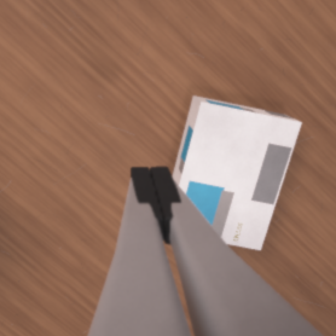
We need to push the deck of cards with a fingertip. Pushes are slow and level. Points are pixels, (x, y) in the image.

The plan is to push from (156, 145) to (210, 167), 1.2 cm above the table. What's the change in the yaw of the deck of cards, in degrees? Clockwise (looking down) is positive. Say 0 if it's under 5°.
0
